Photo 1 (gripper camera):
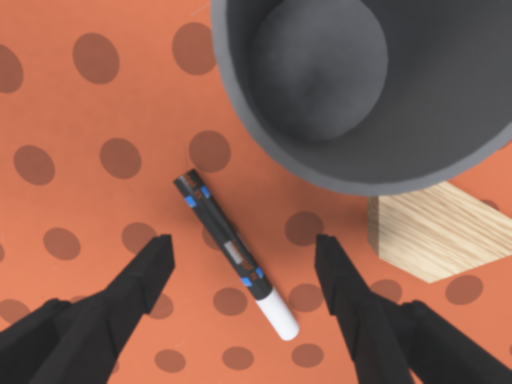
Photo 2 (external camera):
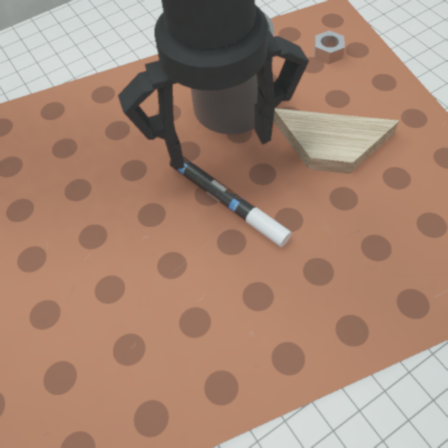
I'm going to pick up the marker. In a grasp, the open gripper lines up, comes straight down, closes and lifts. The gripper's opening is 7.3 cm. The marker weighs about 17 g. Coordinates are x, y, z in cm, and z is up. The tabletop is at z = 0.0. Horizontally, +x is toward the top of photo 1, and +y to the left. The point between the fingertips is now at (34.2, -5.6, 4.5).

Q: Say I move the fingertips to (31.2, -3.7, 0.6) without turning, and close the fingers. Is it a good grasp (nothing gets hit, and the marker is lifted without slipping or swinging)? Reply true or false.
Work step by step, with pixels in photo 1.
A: Open fingertips: (169, 259) and (273, 259)
Their height above the table: 0.6 cm
Way in: clear.
The fingers overlap it by 1.0 cm from their tips.
Width at the pads: 2.4 cm
Once gripped, the pads press on it head-on.
Weight: about 17 g
Center of mass: (242, 260), 0.0 cm horizontally from the middle of where it's gripped
The pads can hold that.
Answer: true

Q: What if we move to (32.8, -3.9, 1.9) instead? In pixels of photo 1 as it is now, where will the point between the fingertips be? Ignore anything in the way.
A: (219, 248)

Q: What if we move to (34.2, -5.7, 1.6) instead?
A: (248, 226)

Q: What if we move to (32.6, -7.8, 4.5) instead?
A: (284, 277)

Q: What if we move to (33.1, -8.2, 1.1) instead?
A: (287, 239)

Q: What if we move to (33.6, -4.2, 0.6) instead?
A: (226, 228)

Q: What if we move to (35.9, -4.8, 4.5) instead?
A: (227, 221)

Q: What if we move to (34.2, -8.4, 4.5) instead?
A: (297, 251)
